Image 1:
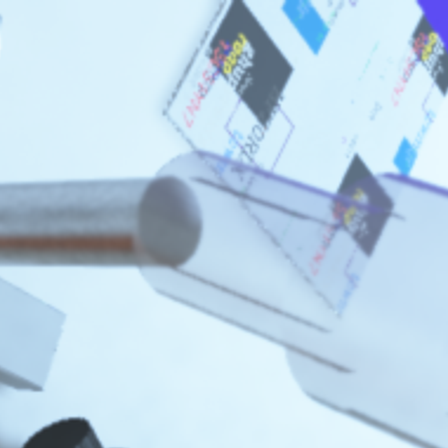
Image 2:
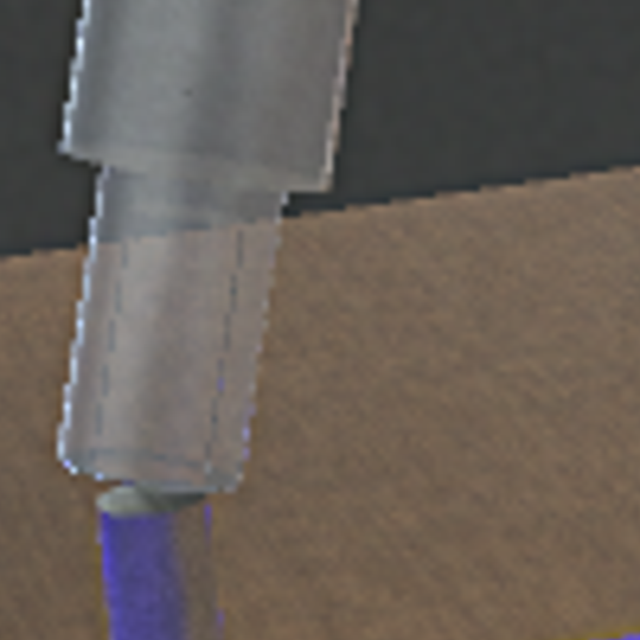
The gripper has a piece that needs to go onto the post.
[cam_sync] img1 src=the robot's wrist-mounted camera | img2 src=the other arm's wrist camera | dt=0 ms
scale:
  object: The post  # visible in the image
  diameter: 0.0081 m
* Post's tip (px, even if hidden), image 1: (170, 222)
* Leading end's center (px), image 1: (189, 225)
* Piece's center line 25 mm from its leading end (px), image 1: (395, 303)
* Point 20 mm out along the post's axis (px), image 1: (342, 219)
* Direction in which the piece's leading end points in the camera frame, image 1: [-0.74, -0.38, 0.56]
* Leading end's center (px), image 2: (149, 470)
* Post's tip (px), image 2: (152, 497)
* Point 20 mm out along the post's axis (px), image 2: (127, 225)
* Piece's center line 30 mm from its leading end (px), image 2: (211, 60)
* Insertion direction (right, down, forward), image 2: [0.09, 0.99, 0.07]
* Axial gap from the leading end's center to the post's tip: 2 mm
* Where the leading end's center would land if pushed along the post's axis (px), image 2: (151, 494)
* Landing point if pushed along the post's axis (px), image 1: (175, 225)

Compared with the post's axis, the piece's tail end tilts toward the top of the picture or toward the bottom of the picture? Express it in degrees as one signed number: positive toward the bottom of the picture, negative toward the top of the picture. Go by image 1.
15

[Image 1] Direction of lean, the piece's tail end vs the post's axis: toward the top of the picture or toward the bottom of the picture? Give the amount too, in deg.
Down, 15°

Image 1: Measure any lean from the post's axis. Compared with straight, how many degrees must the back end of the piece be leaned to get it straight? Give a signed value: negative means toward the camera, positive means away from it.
+3°

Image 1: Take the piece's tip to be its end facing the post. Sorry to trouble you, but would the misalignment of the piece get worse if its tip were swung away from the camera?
Yes

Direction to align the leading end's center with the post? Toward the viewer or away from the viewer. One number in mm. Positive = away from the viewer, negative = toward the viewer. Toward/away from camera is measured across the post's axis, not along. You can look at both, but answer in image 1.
-1
